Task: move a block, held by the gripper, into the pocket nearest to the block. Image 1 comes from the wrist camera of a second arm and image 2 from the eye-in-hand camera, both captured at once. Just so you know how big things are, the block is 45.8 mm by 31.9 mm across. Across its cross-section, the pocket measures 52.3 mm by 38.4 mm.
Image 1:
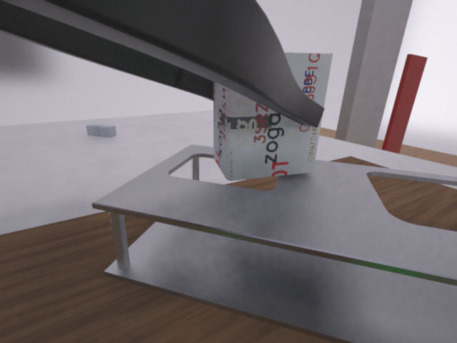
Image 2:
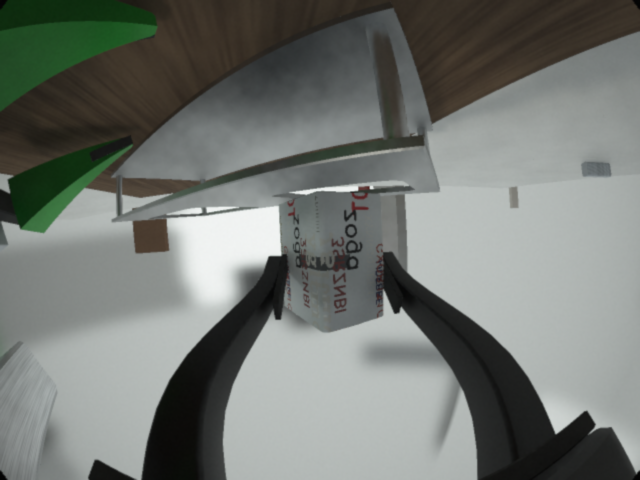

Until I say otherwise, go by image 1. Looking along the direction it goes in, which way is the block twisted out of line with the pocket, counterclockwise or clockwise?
It's twisted 31.9° counterclockwise out of line.
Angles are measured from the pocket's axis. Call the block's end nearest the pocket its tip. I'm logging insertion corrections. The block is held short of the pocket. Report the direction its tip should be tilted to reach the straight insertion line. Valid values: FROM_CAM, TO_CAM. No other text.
TO_CAM
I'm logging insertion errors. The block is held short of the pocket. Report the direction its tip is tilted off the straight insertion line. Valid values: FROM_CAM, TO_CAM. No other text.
FROM_CAM
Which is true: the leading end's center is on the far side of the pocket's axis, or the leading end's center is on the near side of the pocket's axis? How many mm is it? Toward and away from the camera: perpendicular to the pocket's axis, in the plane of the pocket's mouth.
6.5 mm to the far side
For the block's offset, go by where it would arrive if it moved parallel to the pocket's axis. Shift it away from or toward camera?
Toward
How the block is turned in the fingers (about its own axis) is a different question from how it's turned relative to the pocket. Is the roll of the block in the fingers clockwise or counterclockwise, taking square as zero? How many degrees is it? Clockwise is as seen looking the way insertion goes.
26.8° clockwise
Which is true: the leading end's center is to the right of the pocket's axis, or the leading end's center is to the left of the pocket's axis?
Right
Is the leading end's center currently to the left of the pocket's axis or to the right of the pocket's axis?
Right
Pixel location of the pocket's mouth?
[227, 168]
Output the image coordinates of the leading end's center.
[260, 164]
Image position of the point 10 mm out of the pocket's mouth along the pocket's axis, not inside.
[228, 150]
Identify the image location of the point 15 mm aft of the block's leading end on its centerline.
[262, 137]
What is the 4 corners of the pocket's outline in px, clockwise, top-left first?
[163, 174], [195, 152], [282, 163], [273, 192]
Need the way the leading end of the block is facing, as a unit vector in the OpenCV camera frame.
[-0.02, 0.91, 0.40]
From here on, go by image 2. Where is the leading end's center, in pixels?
[324, 199]
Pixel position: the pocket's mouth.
[346, 191]
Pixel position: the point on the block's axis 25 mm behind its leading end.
[327, 252]
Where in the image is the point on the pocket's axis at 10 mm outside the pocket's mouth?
[347, 216]
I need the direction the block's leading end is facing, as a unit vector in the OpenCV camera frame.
[-0.05, -1.00, -0.04]
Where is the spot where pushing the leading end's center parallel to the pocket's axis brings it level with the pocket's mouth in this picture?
[324, 196]
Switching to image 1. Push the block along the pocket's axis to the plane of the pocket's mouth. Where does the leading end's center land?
[260, 166]
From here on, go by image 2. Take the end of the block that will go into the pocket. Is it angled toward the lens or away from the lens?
Away from the lens
